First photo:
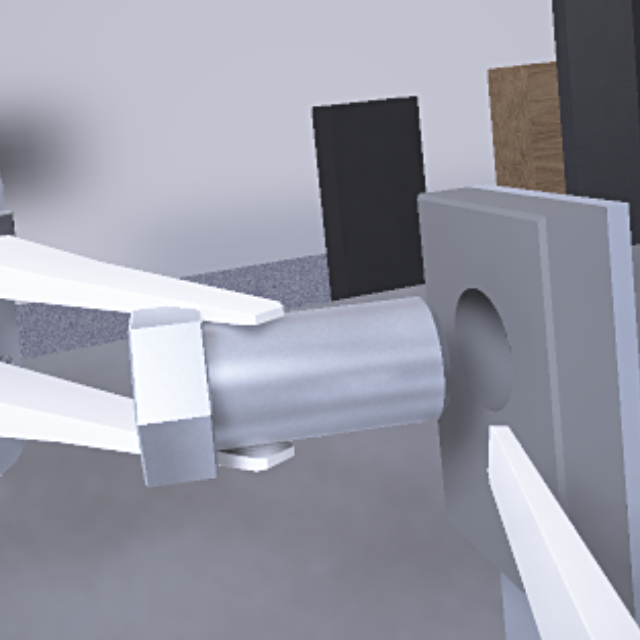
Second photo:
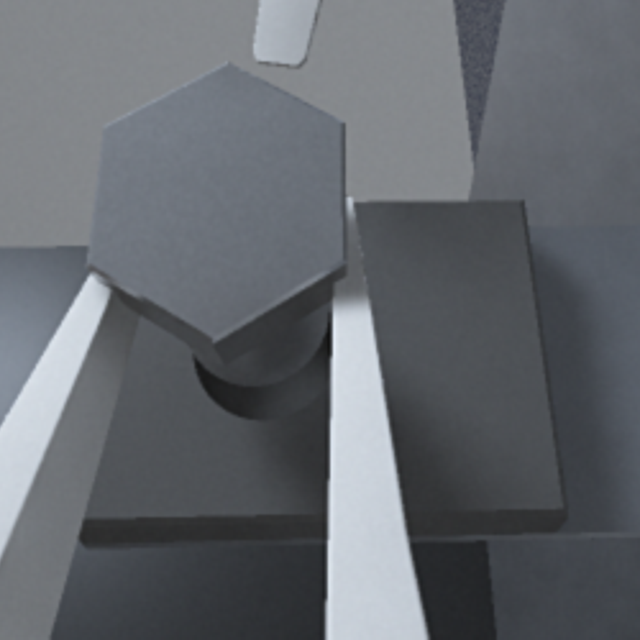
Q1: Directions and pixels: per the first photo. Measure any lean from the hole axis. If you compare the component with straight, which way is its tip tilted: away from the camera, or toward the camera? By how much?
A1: Toward the camera, 7 degrees
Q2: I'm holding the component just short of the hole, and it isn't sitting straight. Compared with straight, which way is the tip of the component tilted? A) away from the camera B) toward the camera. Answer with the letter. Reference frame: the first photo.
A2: B
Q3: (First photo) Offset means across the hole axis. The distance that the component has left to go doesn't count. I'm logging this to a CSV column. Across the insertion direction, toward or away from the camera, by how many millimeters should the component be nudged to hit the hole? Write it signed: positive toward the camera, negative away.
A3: -1.9
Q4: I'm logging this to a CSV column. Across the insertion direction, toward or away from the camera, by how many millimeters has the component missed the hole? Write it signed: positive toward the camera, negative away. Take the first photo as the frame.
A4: 1.9
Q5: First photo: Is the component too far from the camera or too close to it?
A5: Too close to the camera, by 1.9 mm.
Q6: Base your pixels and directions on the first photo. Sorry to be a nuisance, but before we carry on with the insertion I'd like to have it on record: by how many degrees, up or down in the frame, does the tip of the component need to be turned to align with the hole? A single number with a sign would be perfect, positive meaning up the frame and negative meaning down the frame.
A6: +3°
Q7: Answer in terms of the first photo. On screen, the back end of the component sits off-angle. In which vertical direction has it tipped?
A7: Up
